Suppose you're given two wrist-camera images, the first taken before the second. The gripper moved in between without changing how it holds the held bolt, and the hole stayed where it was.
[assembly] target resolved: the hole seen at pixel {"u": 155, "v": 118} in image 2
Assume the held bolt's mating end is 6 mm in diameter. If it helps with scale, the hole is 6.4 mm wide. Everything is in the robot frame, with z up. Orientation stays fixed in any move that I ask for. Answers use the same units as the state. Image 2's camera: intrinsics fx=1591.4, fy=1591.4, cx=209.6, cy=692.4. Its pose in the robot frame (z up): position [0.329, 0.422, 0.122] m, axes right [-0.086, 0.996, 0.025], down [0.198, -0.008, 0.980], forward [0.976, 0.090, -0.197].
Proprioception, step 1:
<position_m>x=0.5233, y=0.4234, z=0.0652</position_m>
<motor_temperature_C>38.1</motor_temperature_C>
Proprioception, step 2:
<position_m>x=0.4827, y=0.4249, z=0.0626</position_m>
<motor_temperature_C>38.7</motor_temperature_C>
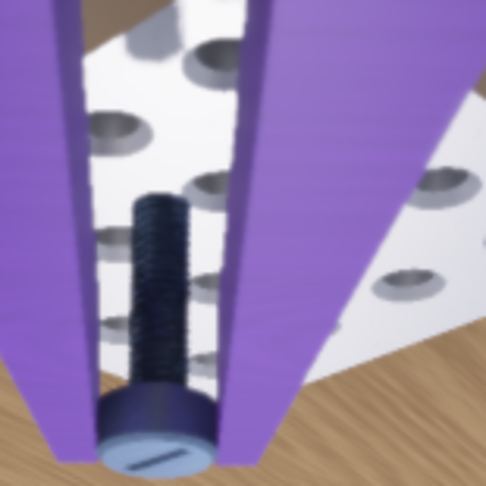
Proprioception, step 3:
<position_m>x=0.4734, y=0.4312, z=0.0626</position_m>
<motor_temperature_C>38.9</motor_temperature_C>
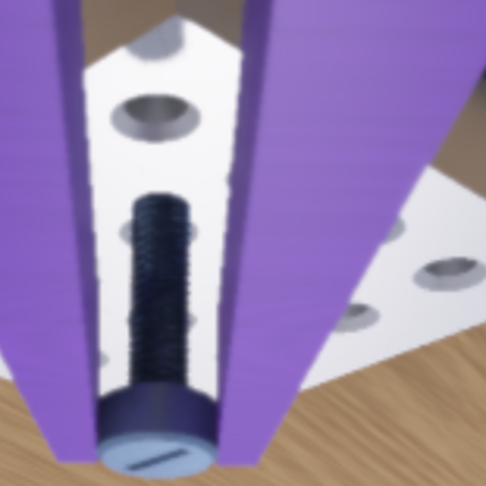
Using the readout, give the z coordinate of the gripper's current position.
0.0626 m
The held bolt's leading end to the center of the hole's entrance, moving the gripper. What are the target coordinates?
x=0.4745, y=0.4309, z=0.0529
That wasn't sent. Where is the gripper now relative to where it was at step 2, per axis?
x=-0.0093, y=0.0063, z=0.0000
